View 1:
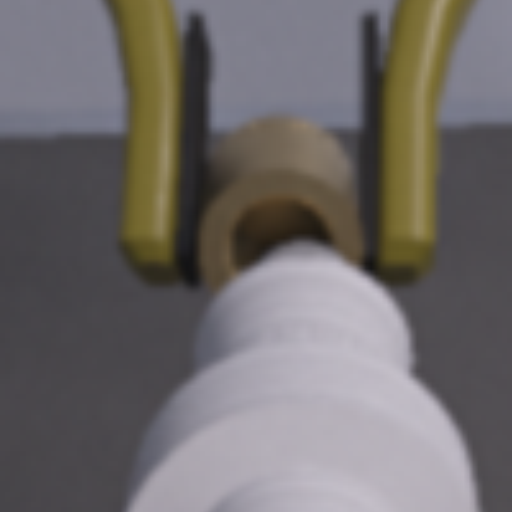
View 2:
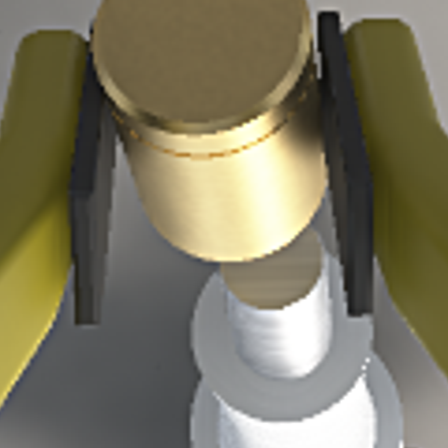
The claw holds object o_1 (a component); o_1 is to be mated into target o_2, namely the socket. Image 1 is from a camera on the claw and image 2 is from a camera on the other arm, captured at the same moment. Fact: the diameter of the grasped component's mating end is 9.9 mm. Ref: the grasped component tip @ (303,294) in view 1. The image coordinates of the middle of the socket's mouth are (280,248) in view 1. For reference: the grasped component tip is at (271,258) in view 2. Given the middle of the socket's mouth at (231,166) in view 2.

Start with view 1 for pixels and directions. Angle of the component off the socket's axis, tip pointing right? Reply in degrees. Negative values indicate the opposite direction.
1.2
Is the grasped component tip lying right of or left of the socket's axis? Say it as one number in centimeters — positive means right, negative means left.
0.2
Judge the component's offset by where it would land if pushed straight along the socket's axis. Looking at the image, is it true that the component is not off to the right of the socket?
No
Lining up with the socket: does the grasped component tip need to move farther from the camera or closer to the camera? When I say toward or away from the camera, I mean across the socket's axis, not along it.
Farther
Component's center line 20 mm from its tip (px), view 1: (302,366)
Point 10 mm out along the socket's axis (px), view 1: (281,278)
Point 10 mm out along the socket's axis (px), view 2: (242,214)
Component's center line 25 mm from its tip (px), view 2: (285,351)
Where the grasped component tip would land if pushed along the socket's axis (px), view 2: (254,175)
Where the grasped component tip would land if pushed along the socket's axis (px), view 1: (299,238)
